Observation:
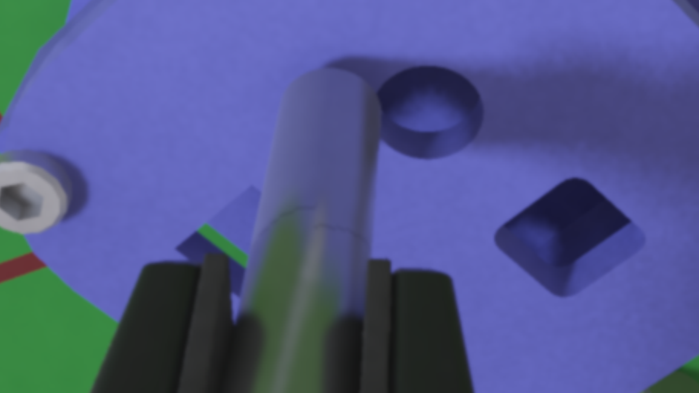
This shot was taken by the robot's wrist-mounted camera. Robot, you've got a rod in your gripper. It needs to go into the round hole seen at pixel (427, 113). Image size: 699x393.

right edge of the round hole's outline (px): (483, 116)
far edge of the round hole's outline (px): (424, 159)
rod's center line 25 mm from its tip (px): (297, 356)
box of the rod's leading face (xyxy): [286, 70, 374, 146]
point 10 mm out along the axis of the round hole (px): (428, 198)
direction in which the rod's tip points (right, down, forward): [0.02, -0.45, 0.89]
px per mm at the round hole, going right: 13.9
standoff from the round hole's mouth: 2 mm
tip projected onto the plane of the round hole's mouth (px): (332, 96)

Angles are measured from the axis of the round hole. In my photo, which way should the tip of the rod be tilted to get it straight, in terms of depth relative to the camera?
Toward the camera

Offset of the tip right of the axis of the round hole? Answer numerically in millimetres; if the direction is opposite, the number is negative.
-7

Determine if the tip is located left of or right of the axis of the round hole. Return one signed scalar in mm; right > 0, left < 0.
-7

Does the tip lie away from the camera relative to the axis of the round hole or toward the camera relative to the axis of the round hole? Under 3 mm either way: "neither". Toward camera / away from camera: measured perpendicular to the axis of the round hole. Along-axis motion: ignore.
neither
